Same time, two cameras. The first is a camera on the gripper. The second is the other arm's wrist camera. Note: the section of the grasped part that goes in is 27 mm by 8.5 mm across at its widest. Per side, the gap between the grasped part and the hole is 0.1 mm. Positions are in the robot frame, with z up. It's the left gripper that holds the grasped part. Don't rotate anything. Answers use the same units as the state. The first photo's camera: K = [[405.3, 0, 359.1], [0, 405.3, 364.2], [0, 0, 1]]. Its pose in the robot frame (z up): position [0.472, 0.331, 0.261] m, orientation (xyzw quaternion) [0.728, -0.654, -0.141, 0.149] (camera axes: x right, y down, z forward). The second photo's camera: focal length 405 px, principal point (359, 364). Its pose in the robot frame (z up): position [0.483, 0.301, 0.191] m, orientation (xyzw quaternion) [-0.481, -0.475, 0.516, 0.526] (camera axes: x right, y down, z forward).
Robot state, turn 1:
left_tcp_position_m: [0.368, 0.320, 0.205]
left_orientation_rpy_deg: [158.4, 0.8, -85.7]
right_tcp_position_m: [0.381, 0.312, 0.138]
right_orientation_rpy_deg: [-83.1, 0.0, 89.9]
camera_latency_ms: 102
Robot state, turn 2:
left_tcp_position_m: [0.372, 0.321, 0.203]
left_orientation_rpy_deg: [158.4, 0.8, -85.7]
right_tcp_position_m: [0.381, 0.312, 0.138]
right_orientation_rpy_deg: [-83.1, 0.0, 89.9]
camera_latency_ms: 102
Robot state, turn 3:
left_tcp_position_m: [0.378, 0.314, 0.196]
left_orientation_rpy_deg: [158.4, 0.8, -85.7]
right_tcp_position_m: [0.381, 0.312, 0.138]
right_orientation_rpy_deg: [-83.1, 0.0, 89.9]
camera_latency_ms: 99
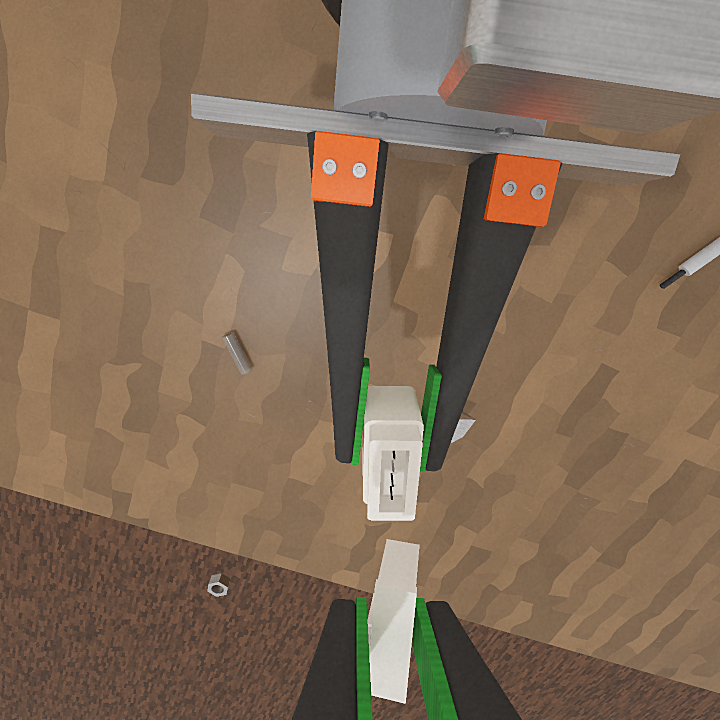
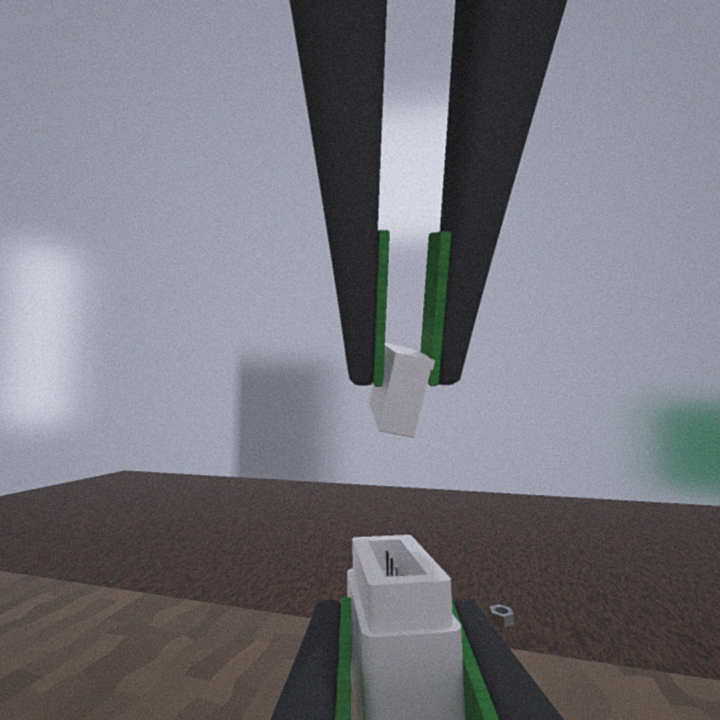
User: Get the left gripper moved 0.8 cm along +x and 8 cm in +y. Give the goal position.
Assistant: [0.386, 0.394, 0.196]
